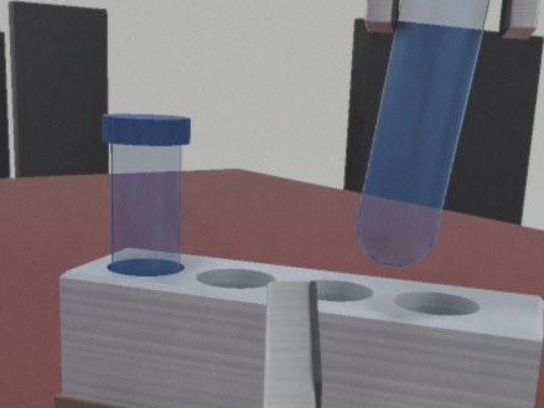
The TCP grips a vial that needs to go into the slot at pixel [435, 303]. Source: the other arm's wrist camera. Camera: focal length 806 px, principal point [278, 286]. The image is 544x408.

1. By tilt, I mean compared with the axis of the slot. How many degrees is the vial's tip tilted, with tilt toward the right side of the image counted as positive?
-7°
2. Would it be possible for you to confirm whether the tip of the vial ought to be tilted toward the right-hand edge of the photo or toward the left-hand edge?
It ought to be tilted toward the right-hand edge.
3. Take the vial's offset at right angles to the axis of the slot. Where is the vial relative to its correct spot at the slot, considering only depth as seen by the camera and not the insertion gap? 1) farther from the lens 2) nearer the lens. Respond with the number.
2
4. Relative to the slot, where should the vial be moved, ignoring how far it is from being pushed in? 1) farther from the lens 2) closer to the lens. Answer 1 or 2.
1
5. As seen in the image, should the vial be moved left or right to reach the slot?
Right
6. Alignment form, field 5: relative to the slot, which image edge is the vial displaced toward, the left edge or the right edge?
Left edge
